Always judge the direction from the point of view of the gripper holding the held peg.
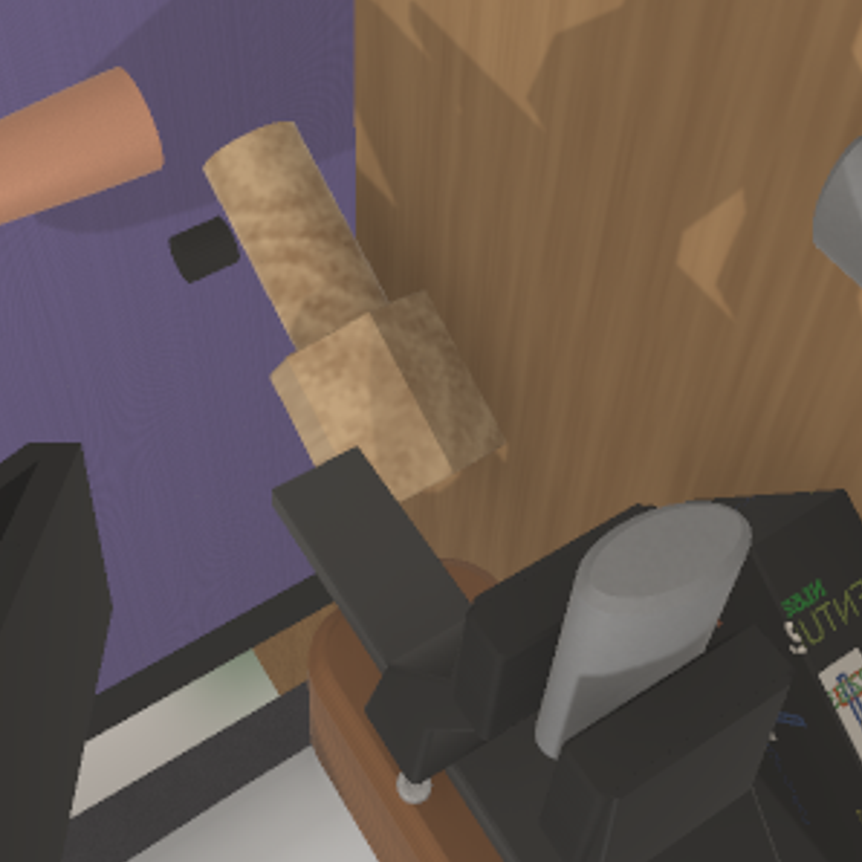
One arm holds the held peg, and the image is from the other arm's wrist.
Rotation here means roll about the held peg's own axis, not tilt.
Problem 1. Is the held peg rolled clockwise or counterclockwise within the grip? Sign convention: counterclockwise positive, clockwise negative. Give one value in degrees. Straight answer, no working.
5
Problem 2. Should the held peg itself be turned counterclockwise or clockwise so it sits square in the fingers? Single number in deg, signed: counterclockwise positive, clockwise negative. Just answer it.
-5
